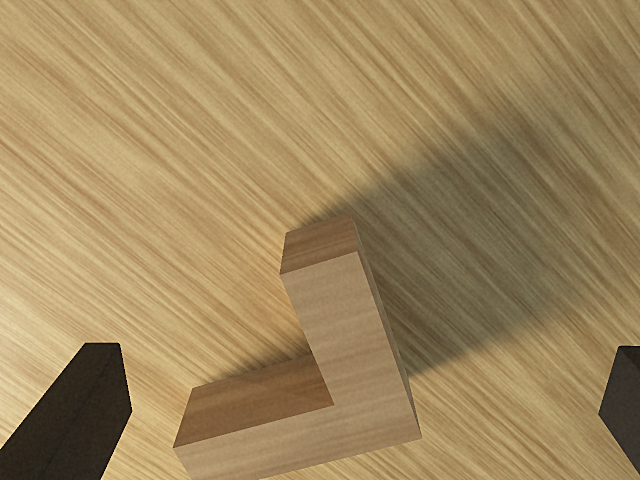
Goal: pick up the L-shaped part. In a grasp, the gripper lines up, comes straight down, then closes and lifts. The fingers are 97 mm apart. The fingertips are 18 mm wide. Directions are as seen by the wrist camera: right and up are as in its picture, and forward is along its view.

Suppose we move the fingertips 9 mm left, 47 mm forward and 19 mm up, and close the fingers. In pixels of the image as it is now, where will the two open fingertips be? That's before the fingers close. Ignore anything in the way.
(156, 270) and (487, 273)

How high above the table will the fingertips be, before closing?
35 mm

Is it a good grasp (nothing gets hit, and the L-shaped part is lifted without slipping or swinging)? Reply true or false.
false

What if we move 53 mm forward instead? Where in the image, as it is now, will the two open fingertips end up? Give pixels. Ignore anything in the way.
(191, 332) and (511, 334)

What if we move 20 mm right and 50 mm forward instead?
(257, 334) and (582, 336)
